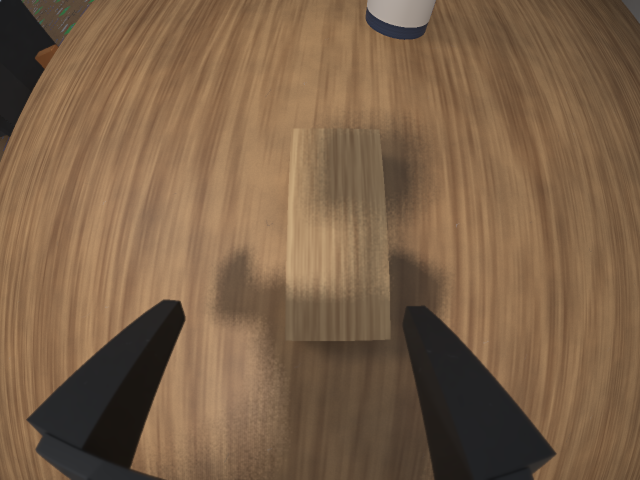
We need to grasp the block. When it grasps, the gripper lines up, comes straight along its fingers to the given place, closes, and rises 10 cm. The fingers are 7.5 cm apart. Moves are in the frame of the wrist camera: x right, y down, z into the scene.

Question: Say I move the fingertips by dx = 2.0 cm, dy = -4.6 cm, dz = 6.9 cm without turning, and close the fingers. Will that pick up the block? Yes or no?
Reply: Yes
